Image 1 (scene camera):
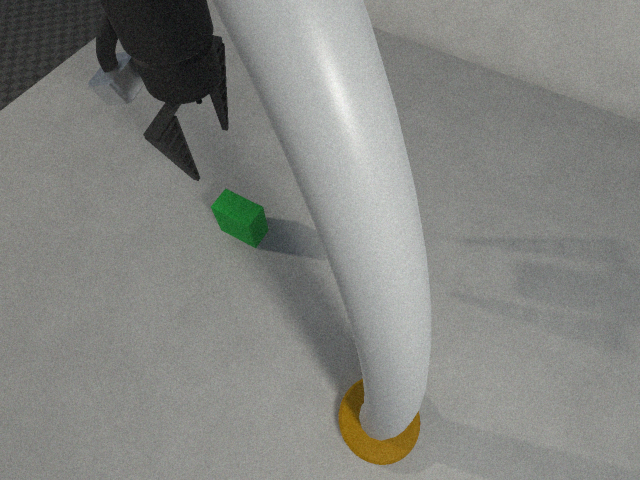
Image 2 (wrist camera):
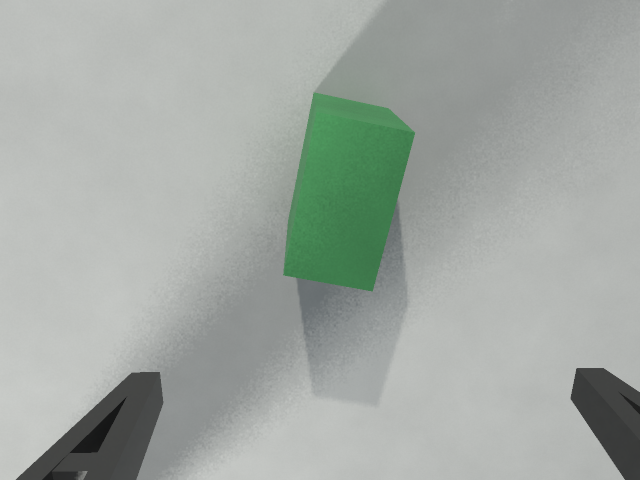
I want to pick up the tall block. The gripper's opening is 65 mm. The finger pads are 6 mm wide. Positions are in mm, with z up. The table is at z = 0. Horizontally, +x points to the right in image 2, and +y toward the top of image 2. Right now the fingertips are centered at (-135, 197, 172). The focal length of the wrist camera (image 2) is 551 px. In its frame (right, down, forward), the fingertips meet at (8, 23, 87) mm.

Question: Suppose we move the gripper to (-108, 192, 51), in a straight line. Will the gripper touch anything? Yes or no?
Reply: Yes

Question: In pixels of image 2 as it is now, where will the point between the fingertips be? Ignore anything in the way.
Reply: (406, 199)

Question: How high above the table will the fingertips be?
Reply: 51 mm

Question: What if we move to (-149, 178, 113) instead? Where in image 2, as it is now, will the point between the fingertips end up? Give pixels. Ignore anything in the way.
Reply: (290, 314)

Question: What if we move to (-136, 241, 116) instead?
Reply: (344, 69)

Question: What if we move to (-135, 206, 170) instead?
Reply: (370, 331)

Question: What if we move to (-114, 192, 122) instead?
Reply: (430, 279)

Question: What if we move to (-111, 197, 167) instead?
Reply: (511, 364)

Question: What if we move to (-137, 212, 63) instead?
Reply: (328, 152)

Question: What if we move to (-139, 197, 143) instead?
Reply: (336, 301)

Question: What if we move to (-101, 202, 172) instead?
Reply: (589, 357)
